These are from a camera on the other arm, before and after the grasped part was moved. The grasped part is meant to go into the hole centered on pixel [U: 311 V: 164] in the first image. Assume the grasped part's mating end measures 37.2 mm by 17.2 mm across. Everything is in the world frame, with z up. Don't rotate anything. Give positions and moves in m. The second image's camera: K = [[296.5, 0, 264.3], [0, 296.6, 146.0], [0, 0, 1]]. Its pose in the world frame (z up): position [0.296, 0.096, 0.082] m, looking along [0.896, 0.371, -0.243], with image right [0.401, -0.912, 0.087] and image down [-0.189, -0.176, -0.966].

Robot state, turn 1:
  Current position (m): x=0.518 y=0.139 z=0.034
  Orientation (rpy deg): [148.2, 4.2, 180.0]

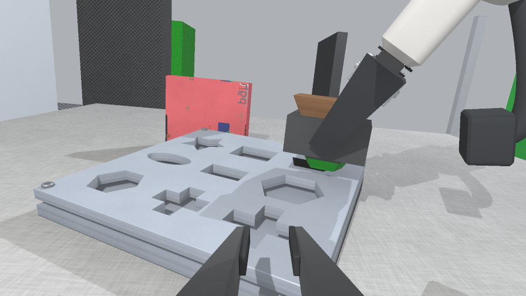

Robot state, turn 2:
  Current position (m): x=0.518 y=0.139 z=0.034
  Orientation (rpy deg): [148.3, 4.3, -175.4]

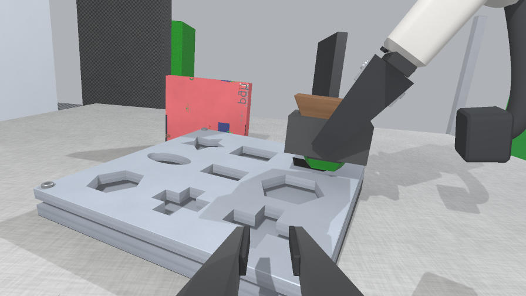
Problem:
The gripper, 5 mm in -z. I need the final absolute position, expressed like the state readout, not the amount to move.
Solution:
x=0.518 y=0.139 z=0.029
